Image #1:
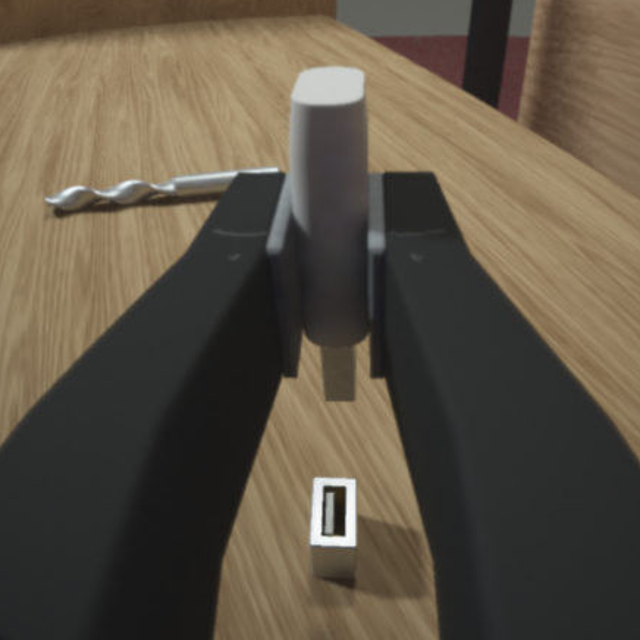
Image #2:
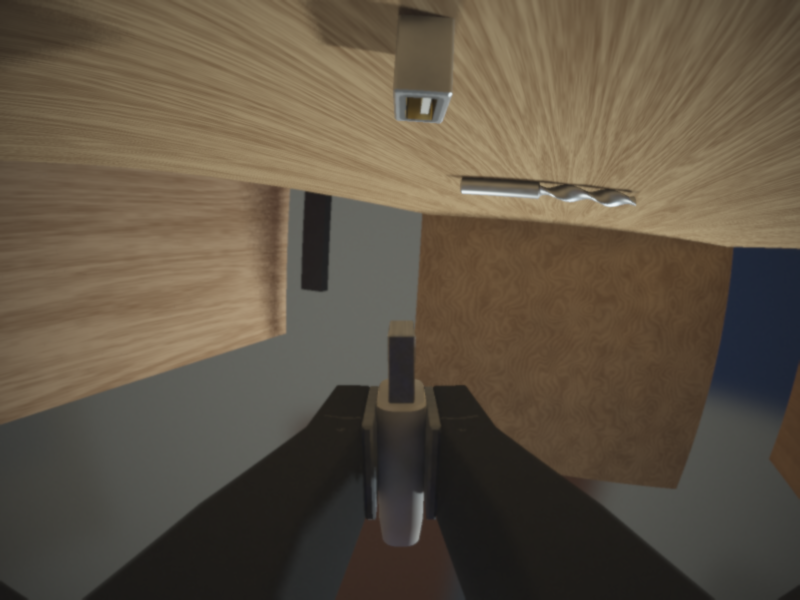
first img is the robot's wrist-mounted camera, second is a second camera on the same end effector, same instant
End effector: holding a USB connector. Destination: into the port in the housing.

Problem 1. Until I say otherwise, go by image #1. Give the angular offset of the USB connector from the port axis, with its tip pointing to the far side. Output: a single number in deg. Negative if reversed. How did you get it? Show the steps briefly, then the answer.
Tip at (341, 372)
30 mm back along its center line: (332, 196)
If it were straight, that would be at (347, 194)
The difference has a component of 2.0 px to the near side
At about 3.81 px/mm, that's 2.0 / 3.81 = 0.5 mm
Its rear end leans asin(0.5 / 30) = 1° that way, so its tip points to the far side
Answer: 1
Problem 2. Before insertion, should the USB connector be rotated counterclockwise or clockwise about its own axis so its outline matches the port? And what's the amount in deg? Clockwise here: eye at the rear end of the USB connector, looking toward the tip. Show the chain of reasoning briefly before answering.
Across its tip, its midline runs from (326, 372) to (356, 372)
Matched to the port, that would run from (326, 372) to (356, 372)
So it's rolled about 0°
Answer: 0°
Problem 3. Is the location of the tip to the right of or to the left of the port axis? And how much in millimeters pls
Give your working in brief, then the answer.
Tip at (341, 372), port at (334, 510)
Gap along the axis ≈ 37.9 mm
Pushed straight in, it lands at (339, 506)
Its miss has a component of 5.2 px right
Scale that way ≈ 5.15 px/mm
Offset = 5.2 / 5.15 = 1.0 mm
Answer: 1.0 mm right
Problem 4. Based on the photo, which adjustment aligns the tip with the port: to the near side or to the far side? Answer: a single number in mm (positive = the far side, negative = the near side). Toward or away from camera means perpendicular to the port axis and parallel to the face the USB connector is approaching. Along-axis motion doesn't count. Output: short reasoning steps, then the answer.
Image #1: tip at (341, 372), port at (334, 510)
Image #2: tip at (401, 327), port at (420, 109)
Let g be the gap along the axis, d the offset away from image #1's camera, and s the offset to the right in image #1
s ≈ 1.0 mm
In image #1 it looks 20.8 mm out along the axis: 0.52 g + 0.85 d - 0.01 s = 20.8
In image #2 it looks 36.3 mm out along the axis: 0.95 g + 0.31 d = 36.3
Solving: g = 37.8 mm, d = 1.4 mm
Answer: -1.4
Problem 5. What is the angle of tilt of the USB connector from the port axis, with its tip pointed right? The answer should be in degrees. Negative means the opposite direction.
3
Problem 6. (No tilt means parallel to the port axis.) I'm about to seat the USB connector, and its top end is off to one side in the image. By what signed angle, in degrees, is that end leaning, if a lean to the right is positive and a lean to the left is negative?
-3°
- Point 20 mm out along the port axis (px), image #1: (334, 450)
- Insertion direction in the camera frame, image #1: [-0.08, 0.88, 0.47]
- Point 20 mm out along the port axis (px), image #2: (413, 224)
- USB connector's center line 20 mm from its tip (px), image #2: (401, 429)
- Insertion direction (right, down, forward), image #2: [0.06, -0.98, -0.17]
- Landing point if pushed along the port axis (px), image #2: (414, 110)
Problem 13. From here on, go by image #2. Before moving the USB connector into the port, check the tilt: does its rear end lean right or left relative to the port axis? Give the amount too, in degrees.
3° right
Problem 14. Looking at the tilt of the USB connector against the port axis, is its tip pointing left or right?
Left
